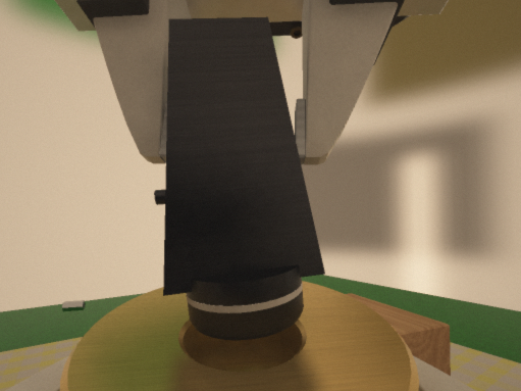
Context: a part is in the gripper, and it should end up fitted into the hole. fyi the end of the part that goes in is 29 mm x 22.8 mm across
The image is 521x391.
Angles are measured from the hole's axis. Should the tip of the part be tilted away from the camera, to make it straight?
Yes
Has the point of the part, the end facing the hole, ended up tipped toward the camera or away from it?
Toward the camera
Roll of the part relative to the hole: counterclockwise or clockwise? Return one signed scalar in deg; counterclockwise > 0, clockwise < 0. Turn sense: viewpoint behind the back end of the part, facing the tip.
1
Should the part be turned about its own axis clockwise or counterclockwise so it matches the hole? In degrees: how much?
clockwise, 1°
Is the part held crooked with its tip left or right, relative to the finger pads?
right
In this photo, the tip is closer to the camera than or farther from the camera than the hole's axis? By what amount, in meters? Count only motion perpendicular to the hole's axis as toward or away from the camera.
farther, 0.002 m
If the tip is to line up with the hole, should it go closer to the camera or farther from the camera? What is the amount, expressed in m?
closer, 0.002 m
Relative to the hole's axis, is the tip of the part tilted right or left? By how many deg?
right, 5°
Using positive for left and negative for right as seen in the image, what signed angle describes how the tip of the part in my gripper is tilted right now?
-5°
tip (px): (246, 312)
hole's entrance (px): (242, 329)
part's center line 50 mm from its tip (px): (226, 112)
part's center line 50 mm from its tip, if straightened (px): (244, 108)
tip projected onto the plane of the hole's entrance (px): (246, 325)
